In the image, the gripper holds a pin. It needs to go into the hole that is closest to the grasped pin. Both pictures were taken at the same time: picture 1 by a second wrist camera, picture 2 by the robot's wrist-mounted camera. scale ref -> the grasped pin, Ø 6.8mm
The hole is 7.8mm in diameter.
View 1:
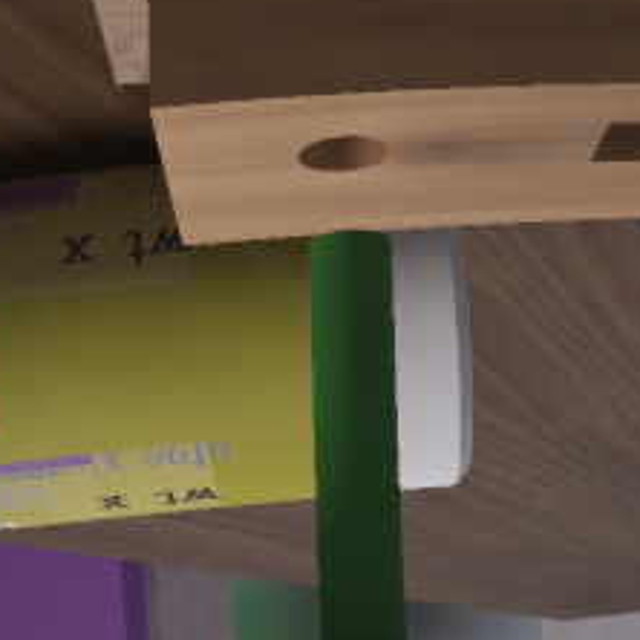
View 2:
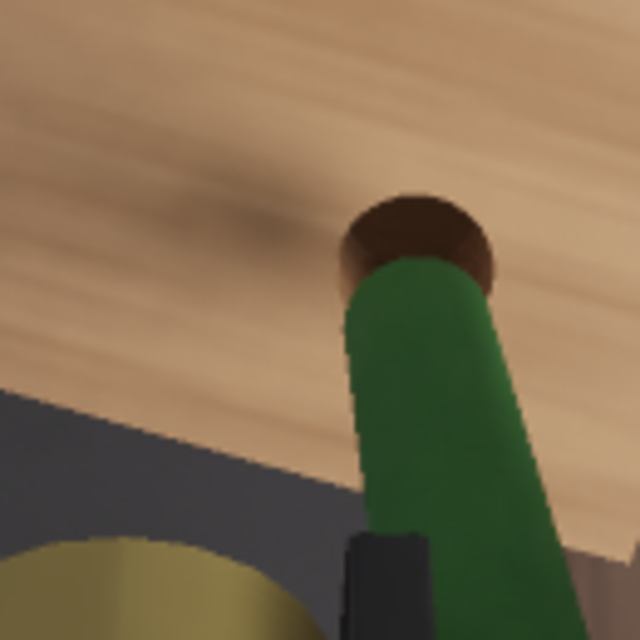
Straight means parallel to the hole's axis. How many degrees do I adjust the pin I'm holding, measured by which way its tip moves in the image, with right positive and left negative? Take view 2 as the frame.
3°
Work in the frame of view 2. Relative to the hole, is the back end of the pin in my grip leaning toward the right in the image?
Yes
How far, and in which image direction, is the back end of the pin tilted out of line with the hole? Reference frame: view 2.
3° to the right
